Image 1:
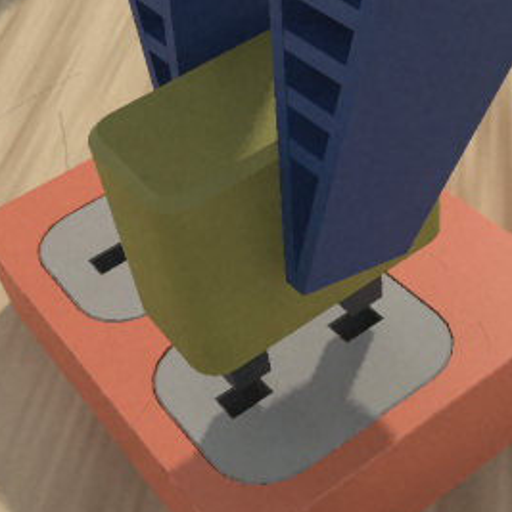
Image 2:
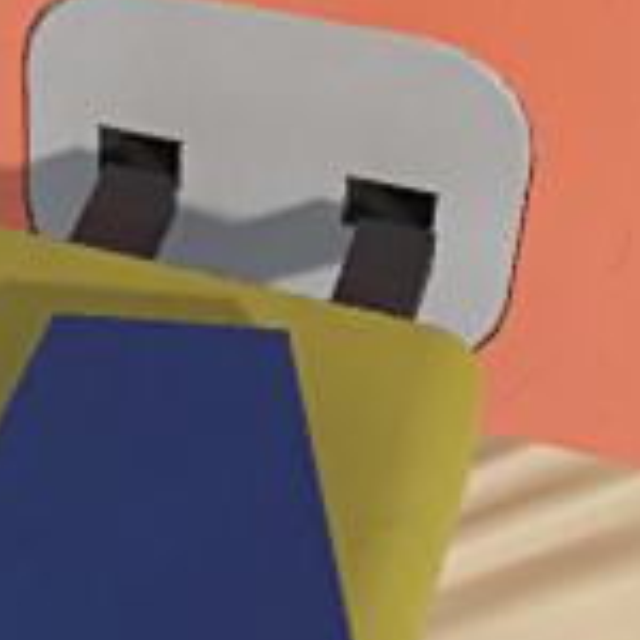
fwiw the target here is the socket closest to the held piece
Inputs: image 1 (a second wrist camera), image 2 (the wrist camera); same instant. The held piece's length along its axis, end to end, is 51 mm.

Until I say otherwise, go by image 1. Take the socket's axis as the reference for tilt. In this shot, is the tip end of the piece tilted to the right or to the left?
It's tilted to the left.
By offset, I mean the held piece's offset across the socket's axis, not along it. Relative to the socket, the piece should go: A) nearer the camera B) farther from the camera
A
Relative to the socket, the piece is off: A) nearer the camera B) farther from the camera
B
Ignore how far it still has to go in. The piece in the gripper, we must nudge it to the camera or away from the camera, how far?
To the camera, 0.8 mm.
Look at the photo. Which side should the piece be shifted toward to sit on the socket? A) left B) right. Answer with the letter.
A
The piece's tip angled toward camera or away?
away
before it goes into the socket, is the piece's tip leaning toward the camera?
no
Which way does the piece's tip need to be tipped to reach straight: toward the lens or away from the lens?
Toward the lens, by 6°.
